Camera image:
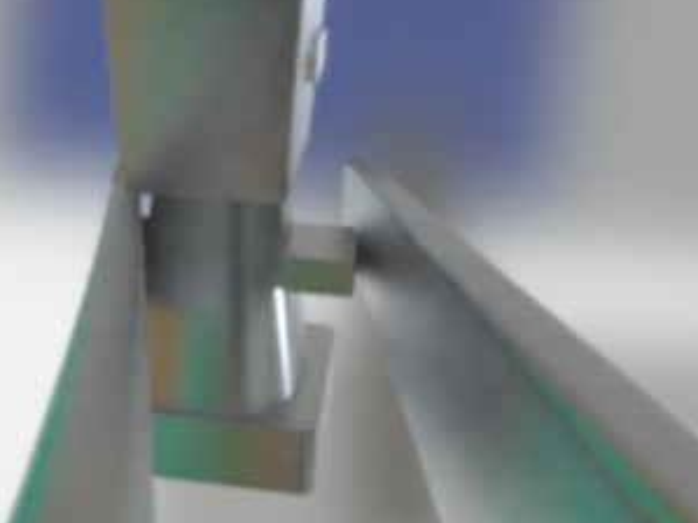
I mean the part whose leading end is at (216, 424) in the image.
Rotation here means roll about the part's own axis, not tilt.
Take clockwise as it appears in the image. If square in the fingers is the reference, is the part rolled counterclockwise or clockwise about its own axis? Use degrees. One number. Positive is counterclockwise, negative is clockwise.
-14
